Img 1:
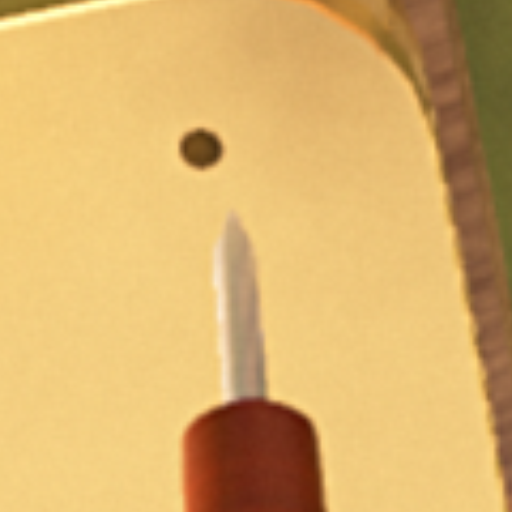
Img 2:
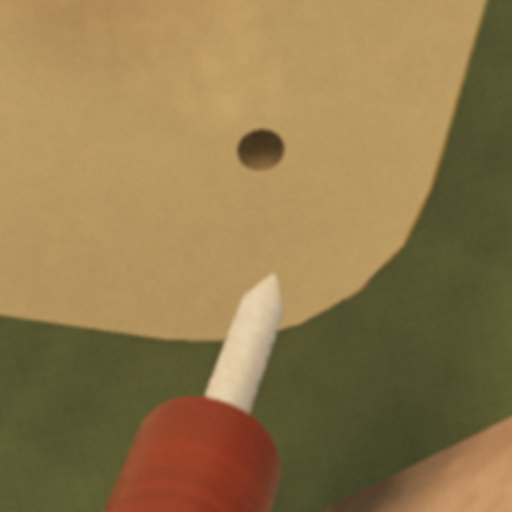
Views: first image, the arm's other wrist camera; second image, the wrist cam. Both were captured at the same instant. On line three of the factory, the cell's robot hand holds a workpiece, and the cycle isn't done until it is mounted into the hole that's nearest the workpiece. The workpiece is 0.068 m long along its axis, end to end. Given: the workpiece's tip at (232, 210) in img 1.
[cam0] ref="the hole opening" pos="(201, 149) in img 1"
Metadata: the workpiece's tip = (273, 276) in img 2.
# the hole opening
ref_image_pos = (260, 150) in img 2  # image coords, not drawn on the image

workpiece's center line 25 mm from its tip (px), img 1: (251, 460)
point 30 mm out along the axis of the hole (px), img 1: (172, 330)
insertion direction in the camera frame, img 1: [0.00, -0.43, 0.90]
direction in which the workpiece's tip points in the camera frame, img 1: [-0.09, -0.66, 0.75]
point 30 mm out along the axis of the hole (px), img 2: (306, 362)
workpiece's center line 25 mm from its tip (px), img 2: (202, 472)
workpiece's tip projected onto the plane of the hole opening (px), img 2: (255, 188)
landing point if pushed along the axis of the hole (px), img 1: (240, 138)
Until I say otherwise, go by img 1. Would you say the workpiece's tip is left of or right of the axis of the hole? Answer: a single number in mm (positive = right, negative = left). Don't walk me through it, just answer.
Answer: 3.2
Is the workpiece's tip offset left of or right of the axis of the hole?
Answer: right
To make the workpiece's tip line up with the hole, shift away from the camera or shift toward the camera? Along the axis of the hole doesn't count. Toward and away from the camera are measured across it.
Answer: away
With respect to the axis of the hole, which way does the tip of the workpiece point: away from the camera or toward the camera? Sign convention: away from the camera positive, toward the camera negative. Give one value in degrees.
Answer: -15
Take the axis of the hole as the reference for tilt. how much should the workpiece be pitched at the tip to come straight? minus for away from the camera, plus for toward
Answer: -15°
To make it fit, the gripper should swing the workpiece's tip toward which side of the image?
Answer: Right
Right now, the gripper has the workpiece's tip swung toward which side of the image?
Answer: Left
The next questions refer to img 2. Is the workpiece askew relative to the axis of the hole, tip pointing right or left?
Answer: right
